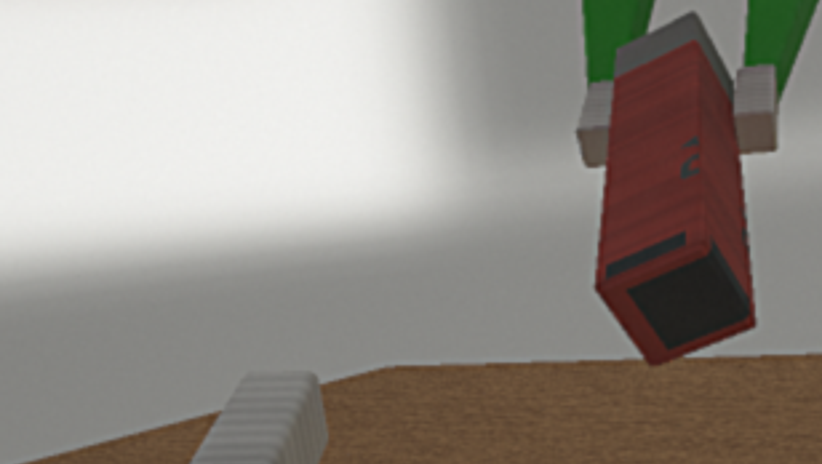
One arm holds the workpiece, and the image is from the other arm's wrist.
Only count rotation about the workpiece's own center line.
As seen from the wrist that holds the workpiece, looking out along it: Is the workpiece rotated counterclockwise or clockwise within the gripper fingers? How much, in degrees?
clockwise, 19°
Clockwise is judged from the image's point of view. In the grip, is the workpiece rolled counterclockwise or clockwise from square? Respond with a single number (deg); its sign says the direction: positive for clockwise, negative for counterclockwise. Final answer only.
-19
